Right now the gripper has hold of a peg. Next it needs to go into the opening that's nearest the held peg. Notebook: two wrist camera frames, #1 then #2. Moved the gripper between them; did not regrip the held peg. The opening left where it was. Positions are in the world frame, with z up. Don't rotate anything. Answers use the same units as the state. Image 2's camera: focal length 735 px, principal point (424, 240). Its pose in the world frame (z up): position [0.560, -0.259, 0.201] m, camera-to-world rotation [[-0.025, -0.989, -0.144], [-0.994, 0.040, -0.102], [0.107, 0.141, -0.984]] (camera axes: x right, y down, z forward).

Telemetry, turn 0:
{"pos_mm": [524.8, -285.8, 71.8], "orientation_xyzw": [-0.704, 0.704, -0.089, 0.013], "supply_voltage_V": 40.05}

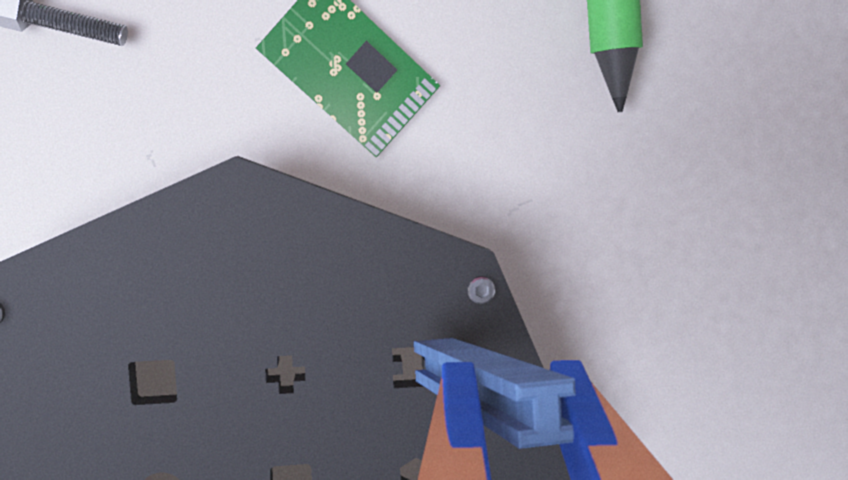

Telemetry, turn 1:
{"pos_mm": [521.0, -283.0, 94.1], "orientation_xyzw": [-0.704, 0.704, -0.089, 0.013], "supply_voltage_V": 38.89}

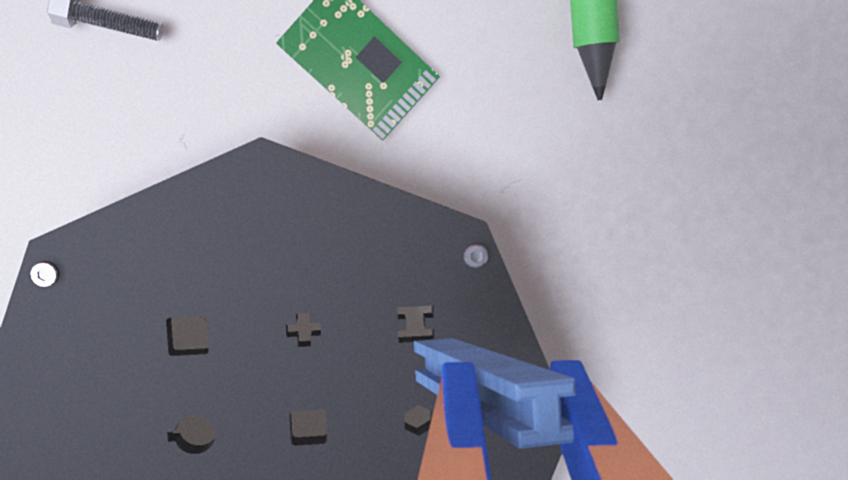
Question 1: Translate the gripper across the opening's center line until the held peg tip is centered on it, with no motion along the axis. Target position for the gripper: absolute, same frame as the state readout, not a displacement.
[520.7, -282.2, 94.1]
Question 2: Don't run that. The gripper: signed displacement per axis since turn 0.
[-3.8, 2.8, 22.3]
